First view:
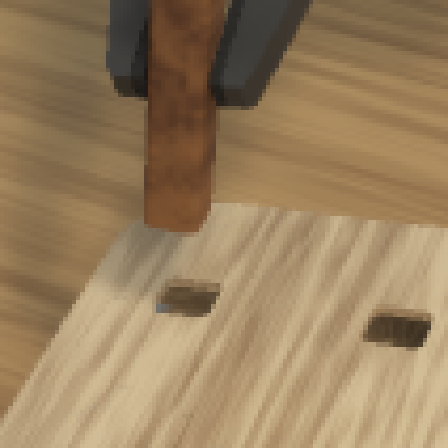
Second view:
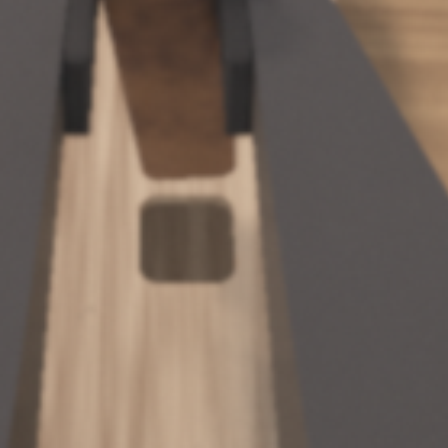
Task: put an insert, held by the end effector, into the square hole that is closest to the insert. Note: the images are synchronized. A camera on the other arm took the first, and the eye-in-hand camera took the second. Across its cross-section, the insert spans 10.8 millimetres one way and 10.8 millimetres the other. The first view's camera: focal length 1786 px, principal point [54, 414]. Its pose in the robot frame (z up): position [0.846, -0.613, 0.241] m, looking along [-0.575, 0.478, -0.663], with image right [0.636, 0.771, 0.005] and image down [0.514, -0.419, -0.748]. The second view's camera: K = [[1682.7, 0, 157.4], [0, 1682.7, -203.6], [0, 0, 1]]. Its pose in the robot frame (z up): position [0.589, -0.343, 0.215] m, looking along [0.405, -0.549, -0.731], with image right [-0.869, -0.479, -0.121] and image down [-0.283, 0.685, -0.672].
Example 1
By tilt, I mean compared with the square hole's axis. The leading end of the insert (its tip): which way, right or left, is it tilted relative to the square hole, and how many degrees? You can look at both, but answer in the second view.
Right, 7°
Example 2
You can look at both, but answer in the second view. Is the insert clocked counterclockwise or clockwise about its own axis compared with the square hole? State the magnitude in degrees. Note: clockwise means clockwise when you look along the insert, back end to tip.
0 degrees
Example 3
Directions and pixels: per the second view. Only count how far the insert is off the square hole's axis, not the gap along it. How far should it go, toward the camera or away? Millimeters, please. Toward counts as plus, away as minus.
+1.9 mm
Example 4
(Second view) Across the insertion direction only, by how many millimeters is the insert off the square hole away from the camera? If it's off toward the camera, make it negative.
+1.9 mm
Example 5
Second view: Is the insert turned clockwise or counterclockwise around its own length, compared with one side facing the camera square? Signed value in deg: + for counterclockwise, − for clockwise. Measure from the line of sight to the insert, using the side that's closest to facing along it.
-9
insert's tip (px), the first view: [177, 215]
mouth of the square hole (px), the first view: [186, 297]
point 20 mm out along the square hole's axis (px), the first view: [180, 209]
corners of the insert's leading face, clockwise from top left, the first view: [159, 193], [213, 205], [195, 237], [139, 224]
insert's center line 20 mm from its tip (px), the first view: [182, 122]
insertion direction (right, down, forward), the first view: [0.11, 0.77, 0.63]
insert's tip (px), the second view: [188, 136]
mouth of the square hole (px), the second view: [186, 238]
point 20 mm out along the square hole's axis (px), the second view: [189, 151]
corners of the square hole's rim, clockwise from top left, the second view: [138, 194], [234, 194], [237, 283], [137, 283]
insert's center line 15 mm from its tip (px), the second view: [174, 62]
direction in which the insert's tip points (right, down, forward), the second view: [0.11, 0.67, 0.73]
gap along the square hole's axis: 20.0 mm
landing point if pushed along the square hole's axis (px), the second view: [186, 223]
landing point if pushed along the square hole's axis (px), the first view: [184, 303]
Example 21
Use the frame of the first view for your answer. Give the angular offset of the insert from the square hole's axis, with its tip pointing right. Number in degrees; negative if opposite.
-6
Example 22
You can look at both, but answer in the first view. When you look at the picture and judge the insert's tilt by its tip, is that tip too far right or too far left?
The tip is too far left.
